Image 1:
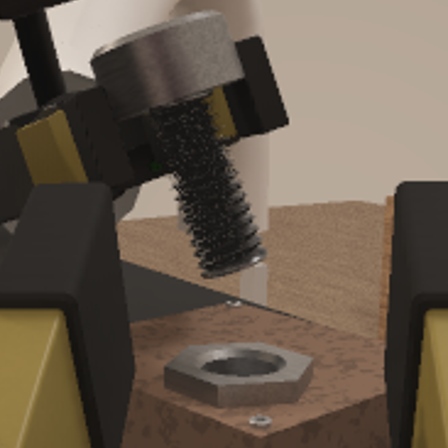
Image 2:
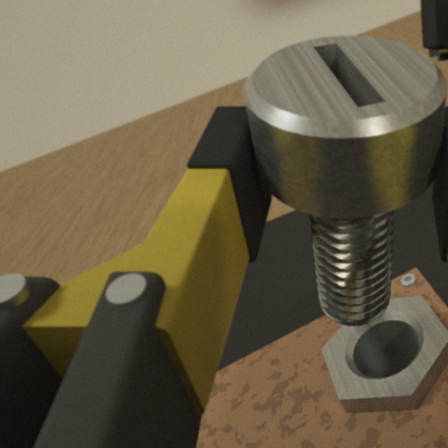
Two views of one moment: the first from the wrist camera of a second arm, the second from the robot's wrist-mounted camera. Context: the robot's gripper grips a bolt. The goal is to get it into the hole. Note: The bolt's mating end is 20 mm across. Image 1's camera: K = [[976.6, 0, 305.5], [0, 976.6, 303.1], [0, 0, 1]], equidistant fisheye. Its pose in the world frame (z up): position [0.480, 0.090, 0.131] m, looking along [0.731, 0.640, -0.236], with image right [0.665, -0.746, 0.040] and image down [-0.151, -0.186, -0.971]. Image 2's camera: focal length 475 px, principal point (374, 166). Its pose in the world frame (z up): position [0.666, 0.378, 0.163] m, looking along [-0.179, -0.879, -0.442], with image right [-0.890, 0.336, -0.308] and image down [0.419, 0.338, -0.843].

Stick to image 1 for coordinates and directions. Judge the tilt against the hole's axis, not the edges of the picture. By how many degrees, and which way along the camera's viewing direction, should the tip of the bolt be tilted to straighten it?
2° away from the camera
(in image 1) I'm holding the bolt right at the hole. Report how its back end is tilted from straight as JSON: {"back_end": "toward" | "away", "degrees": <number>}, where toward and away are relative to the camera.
{"back_end": "away", "degrees": 2}
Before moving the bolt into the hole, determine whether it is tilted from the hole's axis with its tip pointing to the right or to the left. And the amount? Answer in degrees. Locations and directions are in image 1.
right, 20°
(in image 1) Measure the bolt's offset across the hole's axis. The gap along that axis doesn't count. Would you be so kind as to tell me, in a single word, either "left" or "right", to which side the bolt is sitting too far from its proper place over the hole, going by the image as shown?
left
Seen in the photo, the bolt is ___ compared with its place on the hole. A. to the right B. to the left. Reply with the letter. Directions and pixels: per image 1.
B
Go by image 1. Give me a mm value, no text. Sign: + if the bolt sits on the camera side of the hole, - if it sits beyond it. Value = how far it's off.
-5.3
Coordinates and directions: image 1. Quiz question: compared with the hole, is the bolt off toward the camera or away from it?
Away from it
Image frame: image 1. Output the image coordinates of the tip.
(235, 267)
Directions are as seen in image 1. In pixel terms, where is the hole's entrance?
(240, 362)
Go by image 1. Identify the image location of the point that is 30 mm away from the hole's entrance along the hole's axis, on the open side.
(242, 253)
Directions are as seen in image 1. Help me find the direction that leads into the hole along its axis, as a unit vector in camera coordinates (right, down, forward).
[-0.04, 0.97, 0.24]
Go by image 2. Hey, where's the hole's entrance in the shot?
(383, 342)
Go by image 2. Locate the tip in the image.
(355, 296)
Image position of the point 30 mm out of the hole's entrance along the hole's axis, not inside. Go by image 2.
(351, 269)
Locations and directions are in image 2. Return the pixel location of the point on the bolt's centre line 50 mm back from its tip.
(348, 146)
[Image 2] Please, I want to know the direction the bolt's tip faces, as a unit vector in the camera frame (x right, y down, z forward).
[0.00, 0.79, 0.61]
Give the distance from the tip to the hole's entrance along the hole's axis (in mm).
25.2 mm
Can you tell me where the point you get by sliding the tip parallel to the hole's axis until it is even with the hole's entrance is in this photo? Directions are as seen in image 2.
(382, 358)
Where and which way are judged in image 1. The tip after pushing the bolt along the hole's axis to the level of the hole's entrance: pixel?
(233, 356)
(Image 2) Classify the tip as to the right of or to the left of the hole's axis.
left
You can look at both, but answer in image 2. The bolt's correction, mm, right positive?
2.1 mm
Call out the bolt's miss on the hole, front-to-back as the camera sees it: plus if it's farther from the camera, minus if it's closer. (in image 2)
-5.3 mm
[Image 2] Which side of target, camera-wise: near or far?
Near.
